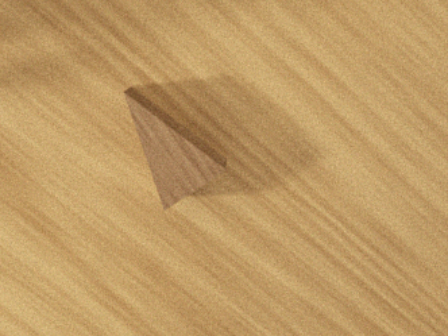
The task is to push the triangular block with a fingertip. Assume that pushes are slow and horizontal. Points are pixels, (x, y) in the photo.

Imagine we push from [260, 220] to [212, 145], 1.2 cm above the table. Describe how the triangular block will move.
It slides, and turns counterclockwise by about 45° (seen from above).
